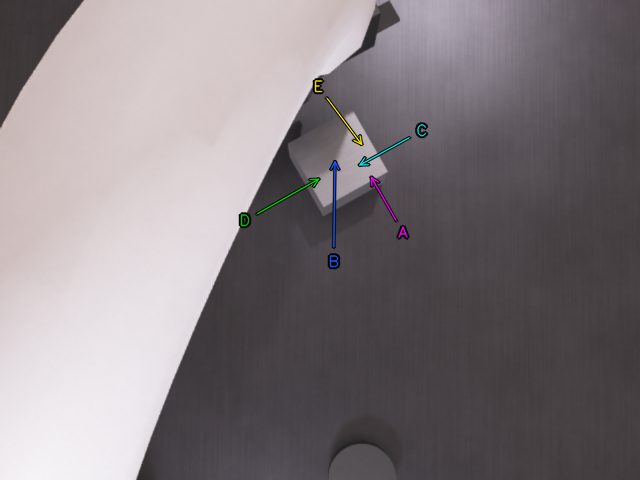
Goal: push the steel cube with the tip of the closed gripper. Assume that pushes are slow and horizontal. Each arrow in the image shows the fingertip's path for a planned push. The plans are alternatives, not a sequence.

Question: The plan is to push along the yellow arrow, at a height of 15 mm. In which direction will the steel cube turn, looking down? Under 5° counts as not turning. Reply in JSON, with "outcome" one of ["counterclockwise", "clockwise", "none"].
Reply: {"outcome": "clockwise"}

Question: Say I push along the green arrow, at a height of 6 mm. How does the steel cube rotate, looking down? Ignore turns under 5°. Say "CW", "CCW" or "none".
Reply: none

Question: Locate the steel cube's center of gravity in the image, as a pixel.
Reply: (337, 164)
